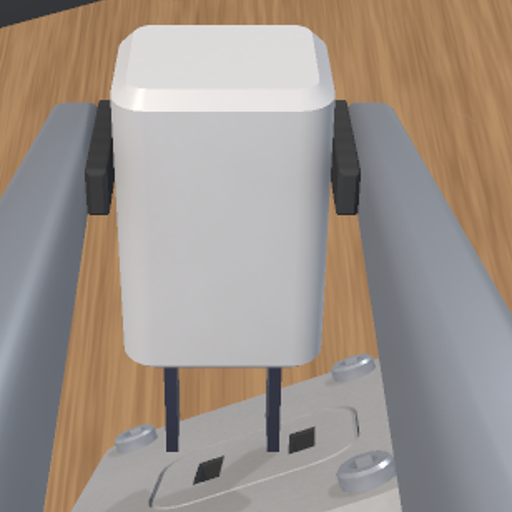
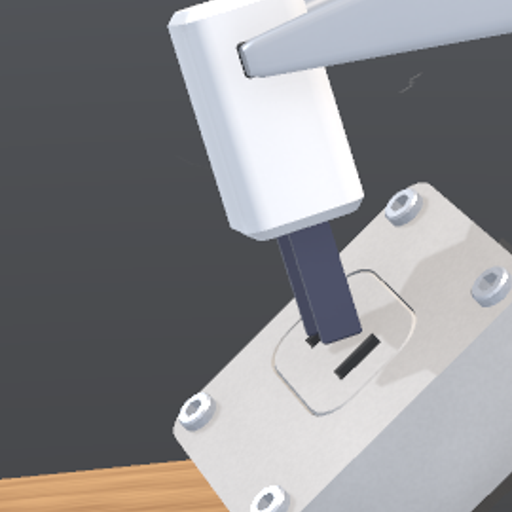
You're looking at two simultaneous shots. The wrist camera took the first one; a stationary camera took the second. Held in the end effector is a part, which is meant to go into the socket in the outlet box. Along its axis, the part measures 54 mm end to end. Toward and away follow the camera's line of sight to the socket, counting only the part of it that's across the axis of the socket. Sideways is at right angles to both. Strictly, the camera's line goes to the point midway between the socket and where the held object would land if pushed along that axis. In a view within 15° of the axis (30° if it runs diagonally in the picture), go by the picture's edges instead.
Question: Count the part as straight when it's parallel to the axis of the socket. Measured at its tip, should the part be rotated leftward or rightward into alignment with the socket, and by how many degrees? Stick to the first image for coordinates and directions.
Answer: Rightward, 14°

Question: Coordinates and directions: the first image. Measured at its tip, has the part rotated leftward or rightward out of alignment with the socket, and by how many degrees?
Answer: Leftward, 14°

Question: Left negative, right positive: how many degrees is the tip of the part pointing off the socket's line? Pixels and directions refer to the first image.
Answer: -14°

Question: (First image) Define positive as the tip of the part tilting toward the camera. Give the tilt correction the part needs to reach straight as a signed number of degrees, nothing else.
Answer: 32

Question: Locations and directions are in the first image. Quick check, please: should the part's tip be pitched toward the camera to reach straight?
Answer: Yes

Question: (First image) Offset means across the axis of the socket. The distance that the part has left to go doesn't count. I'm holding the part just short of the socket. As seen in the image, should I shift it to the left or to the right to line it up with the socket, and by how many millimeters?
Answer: To the right, 3 mm

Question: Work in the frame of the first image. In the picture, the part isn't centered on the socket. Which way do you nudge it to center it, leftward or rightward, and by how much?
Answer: Rightward, 3 mm
